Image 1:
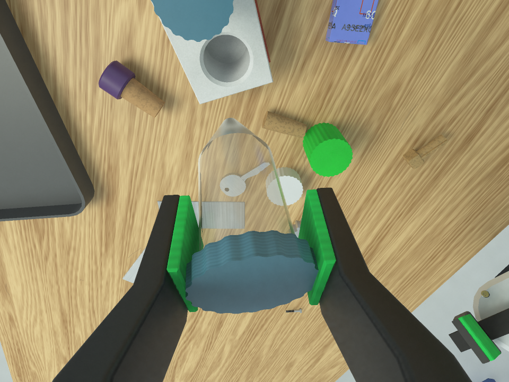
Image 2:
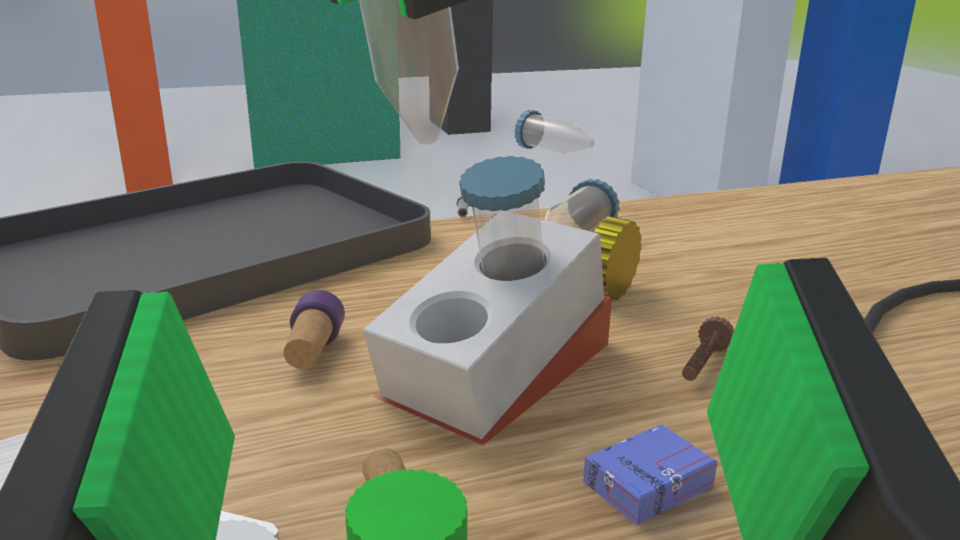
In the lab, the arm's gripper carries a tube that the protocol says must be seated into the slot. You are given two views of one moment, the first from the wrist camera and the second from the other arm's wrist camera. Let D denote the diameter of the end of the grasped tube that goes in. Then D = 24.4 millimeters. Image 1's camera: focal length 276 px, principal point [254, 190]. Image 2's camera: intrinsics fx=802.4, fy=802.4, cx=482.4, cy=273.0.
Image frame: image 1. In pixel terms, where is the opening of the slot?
[226, 61]
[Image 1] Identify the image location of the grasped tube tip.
[230, 124]
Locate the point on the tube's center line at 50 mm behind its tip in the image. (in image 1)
[246, 236]
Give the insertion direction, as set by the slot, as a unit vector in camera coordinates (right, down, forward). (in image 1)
[-0.09, -0.74, 0.67]
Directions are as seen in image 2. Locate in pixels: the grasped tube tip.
[427, 139]
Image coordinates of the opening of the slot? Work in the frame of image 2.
[450, 316]
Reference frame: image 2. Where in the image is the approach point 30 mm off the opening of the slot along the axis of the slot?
[436, 245]
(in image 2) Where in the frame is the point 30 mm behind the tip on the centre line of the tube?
[412, 45]
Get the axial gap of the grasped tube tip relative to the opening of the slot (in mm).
66.9 mm
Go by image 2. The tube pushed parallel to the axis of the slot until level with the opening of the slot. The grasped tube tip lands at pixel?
[460, 311]
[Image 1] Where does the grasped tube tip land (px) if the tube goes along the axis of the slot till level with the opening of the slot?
[226, 53]
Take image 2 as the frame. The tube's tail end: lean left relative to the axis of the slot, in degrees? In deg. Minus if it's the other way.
-1
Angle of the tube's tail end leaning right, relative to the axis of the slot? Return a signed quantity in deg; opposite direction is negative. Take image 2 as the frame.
1
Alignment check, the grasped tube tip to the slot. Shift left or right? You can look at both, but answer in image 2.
Left
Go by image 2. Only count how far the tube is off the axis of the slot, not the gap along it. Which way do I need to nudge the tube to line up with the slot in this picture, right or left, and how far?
Left, 3.5 mm
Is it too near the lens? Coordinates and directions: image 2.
No
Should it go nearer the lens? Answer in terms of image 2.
Yes
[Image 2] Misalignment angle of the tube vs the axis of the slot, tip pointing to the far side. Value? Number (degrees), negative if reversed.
3
